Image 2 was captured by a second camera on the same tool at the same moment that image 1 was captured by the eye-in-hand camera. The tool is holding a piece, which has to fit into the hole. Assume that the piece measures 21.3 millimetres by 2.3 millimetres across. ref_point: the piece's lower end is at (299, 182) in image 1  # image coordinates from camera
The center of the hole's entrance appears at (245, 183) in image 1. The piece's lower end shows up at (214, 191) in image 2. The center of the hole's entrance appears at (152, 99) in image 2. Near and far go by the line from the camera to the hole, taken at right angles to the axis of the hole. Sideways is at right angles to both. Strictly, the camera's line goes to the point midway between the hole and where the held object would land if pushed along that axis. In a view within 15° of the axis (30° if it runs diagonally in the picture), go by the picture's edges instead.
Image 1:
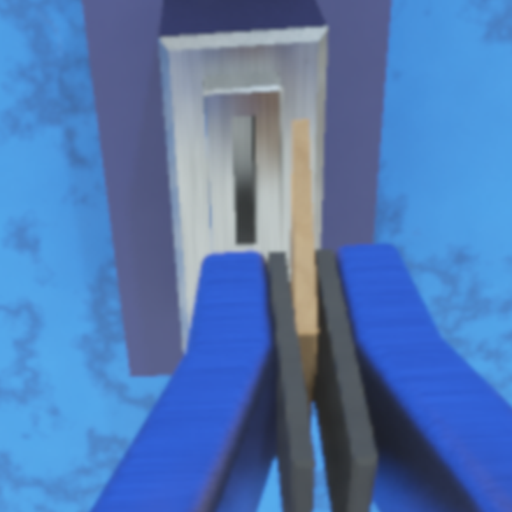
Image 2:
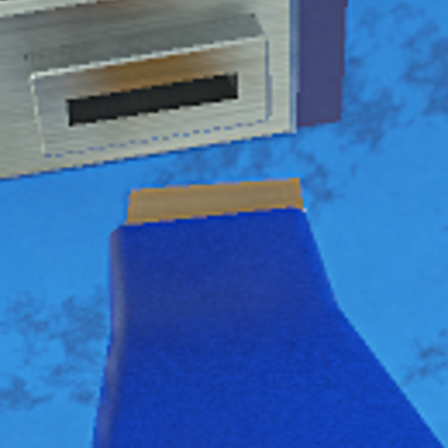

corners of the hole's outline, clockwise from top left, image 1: (231, 117), (255, 115), (257, 244), (235, 245)
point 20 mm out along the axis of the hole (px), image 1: (251, 241)
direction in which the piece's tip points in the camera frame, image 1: [0.08, -0.74, 0.67]
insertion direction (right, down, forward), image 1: [0.01, -0.60, 0.80]
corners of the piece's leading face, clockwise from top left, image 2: (130, 188), (299, 177), (299, 193), (132, 204)
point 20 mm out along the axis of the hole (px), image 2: (177, 175)
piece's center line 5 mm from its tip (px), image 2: (214, 210)
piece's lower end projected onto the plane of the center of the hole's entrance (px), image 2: (196, 143)
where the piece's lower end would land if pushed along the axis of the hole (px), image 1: (291, 149)
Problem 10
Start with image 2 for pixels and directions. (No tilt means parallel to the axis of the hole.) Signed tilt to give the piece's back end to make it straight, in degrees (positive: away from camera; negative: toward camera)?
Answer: +7°
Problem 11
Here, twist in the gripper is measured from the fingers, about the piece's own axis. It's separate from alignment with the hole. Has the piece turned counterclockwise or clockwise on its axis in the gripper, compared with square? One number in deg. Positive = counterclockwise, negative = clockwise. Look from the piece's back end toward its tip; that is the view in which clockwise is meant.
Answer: 0
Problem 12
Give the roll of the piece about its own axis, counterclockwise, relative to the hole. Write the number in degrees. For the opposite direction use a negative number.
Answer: 0
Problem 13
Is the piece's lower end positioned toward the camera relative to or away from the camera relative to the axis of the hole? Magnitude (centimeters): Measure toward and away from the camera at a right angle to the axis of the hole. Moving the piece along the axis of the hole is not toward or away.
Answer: away, 0.87 cm
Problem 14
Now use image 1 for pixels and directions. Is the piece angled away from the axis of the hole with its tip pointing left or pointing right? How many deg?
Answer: right, 6°
